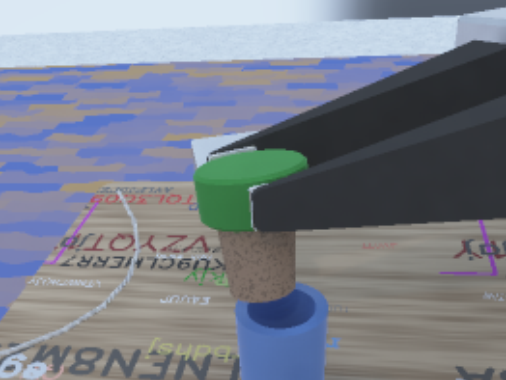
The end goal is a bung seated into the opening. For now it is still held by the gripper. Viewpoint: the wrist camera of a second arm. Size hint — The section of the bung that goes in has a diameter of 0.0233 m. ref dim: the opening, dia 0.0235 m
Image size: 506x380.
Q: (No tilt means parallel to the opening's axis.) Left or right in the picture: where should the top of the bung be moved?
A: Right
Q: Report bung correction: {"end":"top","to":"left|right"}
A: {"end":"top","to":"right"}
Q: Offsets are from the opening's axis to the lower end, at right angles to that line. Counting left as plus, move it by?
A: -5.9 mm
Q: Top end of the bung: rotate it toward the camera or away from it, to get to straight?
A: Toward
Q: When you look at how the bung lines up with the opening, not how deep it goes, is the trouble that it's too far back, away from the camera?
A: No
